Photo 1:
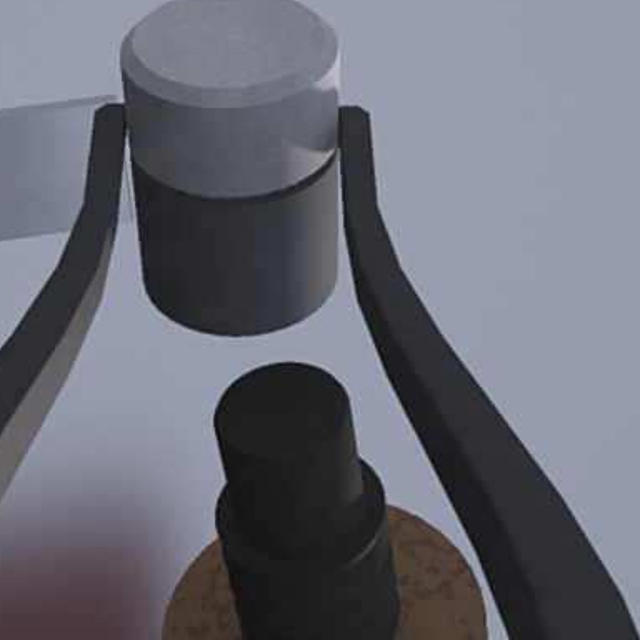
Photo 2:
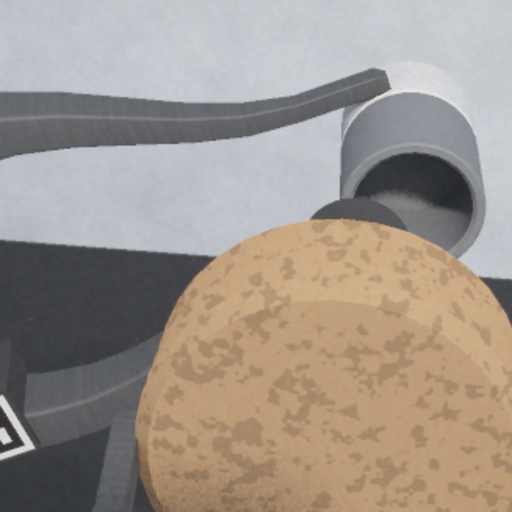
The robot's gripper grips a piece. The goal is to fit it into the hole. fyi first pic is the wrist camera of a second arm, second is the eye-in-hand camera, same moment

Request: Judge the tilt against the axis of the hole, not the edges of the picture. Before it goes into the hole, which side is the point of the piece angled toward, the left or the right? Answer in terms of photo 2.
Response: It's angled toward the right.
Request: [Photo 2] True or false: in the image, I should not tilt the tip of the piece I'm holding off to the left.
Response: False
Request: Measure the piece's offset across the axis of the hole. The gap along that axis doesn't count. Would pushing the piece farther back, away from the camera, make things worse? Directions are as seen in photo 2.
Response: No
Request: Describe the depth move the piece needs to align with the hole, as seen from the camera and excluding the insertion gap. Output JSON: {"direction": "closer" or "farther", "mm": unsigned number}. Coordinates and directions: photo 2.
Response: {"direction": "farther", "mm": 2.5}
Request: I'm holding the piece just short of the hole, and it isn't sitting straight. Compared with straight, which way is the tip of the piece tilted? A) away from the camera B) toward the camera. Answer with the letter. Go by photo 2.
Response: A
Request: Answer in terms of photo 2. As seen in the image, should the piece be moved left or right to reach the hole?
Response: Right
